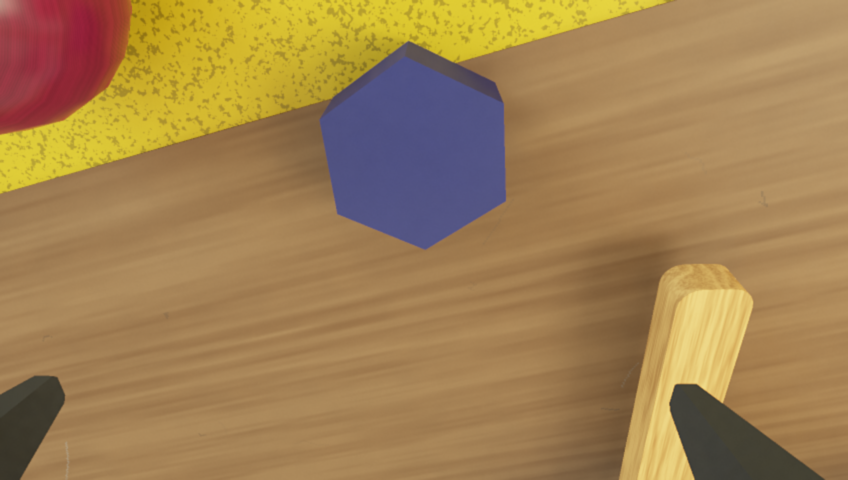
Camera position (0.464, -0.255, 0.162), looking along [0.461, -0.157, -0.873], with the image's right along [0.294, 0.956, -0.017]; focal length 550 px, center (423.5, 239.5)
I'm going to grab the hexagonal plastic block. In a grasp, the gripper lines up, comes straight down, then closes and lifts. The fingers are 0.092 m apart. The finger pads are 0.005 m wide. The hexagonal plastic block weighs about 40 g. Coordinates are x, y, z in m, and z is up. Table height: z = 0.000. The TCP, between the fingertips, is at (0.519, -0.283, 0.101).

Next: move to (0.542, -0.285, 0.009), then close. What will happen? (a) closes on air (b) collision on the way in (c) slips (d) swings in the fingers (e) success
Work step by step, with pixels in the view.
Open fingertips: (271, 231) and (562, 233)
Their height above the table: 0.009 m
Way in: clear.
The fingers overlap it by 0.014 m from their tips.
They meet a corner or a slope.
That's too steep for friction to hold.
Answer: c

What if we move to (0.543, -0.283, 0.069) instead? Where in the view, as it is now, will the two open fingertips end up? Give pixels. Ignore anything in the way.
(212, 359) and (625, 364)

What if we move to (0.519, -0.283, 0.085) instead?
(113, 322) and (638, 328)

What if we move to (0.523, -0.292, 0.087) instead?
(77, 360) and (588, 366)
